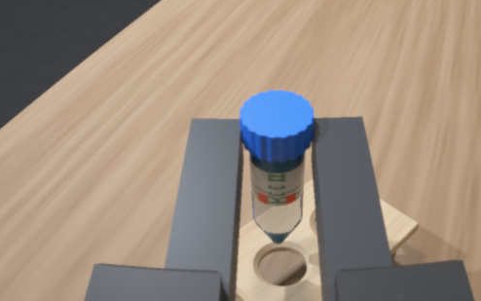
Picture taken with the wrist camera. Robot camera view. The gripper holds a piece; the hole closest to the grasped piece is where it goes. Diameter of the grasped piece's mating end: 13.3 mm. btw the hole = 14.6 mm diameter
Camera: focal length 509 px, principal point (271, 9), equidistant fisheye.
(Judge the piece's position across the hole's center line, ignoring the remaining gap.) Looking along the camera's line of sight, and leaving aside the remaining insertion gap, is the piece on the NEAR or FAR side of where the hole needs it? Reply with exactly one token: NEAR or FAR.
FAR
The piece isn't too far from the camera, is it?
Yes, it is.
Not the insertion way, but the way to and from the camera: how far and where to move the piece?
2.0 mm closer to the camera
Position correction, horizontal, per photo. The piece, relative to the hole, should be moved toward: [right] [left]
Right
